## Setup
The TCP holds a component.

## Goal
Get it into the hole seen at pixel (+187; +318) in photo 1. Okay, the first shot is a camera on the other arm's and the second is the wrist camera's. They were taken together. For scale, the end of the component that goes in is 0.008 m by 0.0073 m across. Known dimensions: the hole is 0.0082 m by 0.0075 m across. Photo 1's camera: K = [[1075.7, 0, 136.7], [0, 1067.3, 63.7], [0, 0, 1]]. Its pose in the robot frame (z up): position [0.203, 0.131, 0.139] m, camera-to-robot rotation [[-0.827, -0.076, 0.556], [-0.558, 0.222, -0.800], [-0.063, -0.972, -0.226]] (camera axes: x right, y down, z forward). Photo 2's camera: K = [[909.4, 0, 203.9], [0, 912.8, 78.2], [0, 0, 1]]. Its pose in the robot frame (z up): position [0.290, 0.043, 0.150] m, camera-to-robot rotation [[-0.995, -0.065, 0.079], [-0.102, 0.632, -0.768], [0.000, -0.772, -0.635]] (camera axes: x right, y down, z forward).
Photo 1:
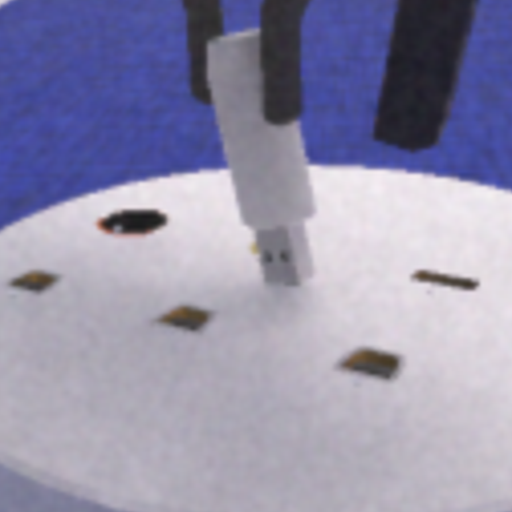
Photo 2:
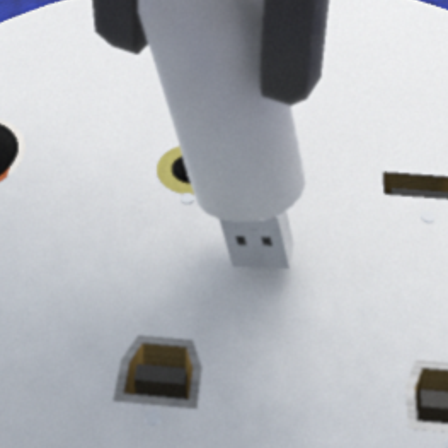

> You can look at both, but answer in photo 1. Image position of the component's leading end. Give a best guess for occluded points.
(293, 278)
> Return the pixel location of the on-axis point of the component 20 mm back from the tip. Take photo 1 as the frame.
(270, 178)
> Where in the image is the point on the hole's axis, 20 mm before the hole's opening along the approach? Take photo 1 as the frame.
(181, 216)
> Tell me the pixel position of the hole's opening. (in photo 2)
(160, 370)
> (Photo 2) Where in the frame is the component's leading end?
(265, 248)
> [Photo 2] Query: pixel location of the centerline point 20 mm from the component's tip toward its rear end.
(239, 142)
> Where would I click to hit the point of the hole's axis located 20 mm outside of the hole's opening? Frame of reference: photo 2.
(154, 268)
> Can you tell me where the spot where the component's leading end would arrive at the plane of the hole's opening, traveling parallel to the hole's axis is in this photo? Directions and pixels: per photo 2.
(264, 259)
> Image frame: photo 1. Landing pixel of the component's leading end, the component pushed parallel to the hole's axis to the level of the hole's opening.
(293, 290)
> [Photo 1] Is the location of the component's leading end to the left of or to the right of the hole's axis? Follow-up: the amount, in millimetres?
20.1 mm right
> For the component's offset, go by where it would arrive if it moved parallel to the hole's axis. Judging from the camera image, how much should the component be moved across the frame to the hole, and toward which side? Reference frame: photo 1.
20.1 mm toward the left
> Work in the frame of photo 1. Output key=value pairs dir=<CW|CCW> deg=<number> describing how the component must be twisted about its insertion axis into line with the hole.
dir=CCW deg=6.6
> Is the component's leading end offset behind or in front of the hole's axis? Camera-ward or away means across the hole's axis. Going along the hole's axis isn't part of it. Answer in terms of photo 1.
behind
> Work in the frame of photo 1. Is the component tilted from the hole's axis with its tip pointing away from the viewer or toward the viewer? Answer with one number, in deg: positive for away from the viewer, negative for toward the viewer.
-6.5
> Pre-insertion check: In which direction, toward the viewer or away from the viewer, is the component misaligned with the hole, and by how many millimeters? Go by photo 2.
Away from the viewer, 18.0 mm
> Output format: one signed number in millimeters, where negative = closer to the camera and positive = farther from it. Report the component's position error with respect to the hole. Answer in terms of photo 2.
18.0
